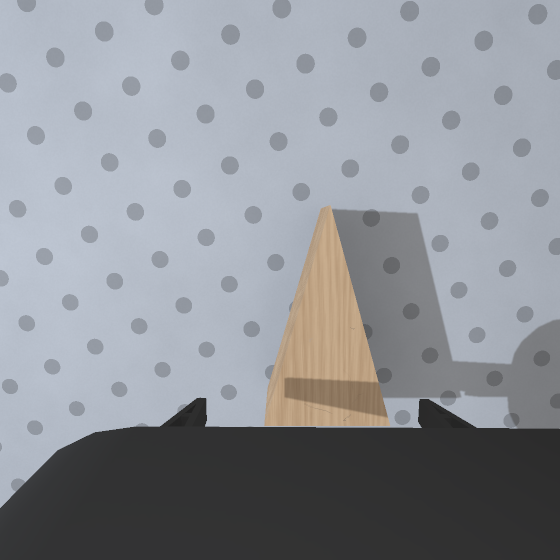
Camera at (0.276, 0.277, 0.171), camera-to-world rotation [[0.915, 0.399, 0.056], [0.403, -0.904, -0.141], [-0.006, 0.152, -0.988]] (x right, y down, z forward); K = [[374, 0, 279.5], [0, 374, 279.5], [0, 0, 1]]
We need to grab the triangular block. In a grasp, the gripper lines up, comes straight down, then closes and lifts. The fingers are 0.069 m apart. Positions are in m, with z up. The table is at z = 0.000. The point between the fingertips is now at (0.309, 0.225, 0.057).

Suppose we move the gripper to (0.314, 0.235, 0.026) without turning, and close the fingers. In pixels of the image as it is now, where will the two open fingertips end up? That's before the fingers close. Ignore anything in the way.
(240, 356) and (411, 357)

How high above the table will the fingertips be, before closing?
0.026 m

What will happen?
It's held firmly, and lifts cleanly.

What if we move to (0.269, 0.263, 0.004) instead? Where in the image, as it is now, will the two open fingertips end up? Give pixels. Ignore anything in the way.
(178, 243) and (332, 244)
